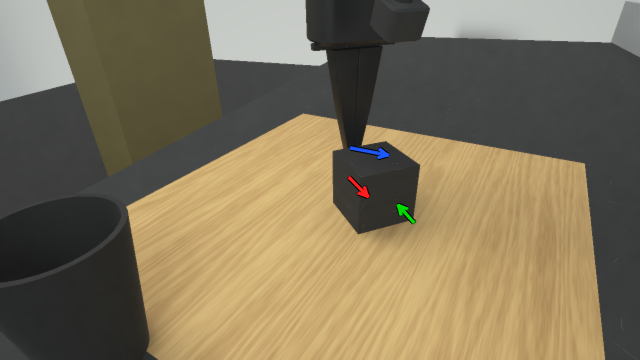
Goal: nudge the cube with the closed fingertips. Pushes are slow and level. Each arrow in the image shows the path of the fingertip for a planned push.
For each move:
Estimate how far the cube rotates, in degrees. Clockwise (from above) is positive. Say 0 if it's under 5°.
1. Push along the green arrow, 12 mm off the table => -9
